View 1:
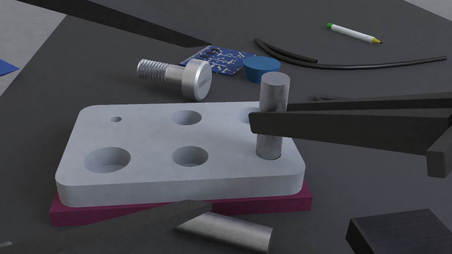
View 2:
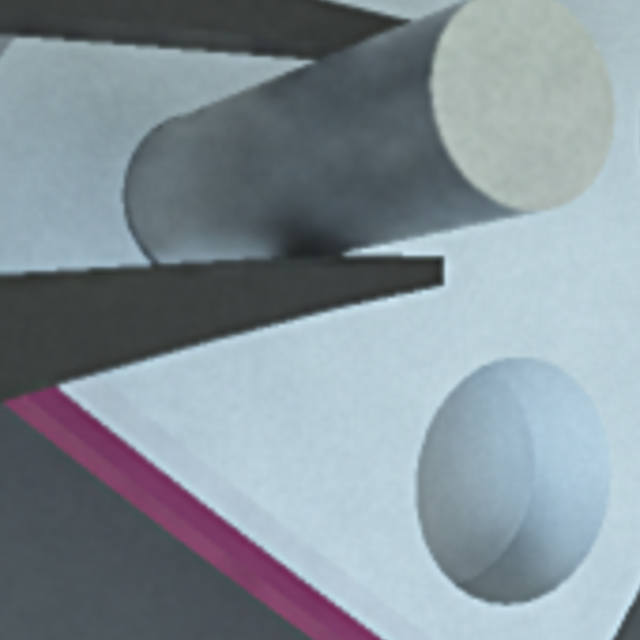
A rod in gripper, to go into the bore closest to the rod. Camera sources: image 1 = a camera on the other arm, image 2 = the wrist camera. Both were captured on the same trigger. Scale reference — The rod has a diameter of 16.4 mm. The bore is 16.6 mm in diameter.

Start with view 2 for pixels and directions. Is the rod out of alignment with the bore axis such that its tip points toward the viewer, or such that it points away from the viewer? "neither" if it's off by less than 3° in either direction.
neither
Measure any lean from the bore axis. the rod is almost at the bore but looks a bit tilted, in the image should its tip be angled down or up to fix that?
its tip should be angled up.
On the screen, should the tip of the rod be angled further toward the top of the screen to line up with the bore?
Yes
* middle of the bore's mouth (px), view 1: (268, 152)
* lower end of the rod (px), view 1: (268, 151)
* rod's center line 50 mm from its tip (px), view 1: (275, 84)
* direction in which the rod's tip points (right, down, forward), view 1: [-0.01, 0.81, 0.58]
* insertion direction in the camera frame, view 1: [-0.04, 0.86, 0.50]
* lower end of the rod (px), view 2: (203, 197)
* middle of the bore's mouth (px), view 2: (198, 197)
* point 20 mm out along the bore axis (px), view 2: (304, 188)
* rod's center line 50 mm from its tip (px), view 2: (497, 107)
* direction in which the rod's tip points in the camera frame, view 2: [-0.58, 0.14, 0.80]
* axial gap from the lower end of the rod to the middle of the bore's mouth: 1.0 mm
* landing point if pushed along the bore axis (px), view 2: (198, 197)
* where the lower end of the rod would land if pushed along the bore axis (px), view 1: (268, 152)
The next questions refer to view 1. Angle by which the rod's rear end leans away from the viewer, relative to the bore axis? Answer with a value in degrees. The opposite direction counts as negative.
-6
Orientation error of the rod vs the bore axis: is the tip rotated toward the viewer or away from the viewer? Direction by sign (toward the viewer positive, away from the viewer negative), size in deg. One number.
-6
